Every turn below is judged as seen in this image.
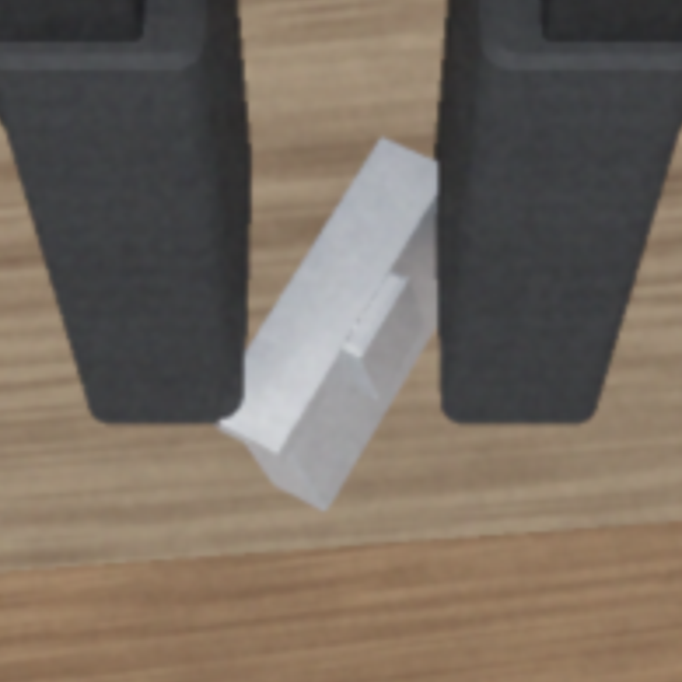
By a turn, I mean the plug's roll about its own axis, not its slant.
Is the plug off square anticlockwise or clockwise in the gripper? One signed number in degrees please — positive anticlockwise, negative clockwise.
-31
